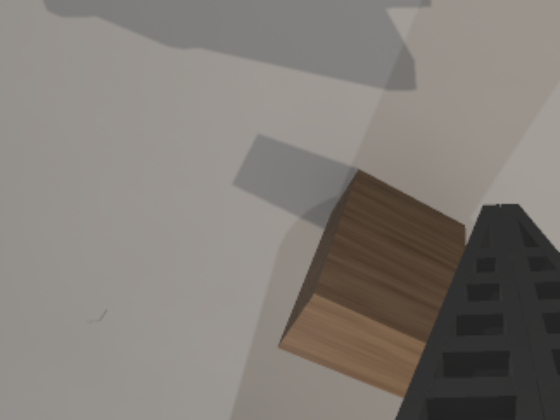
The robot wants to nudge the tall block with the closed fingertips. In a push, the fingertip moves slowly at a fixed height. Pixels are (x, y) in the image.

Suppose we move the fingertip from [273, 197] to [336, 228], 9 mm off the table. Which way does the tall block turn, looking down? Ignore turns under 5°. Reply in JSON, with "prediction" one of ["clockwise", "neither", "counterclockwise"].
{"prediction": "counterclockwise"}
